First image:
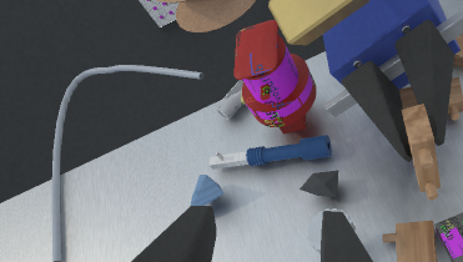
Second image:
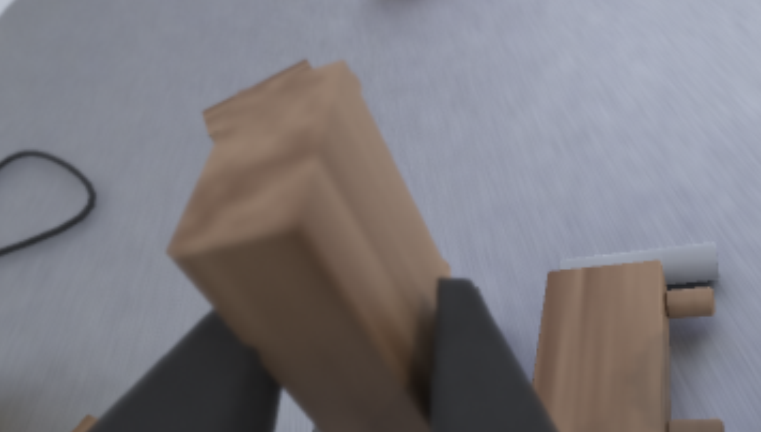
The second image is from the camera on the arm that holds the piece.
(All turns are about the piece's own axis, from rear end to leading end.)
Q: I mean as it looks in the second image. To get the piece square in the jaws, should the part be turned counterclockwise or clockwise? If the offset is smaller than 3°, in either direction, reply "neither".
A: clockwise

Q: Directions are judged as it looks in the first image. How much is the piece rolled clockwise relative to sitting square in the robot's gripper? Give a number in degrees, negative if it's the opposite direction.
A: 22

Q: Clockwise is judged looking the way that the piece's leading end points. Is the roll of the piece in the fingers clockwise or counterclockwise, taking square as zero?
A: counterclockwise

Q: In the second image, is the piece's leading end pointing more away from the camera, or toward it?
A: away

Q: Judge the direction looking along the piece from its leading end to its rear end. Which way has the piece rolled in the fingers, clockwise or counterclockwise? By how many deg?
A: 22° clockwise
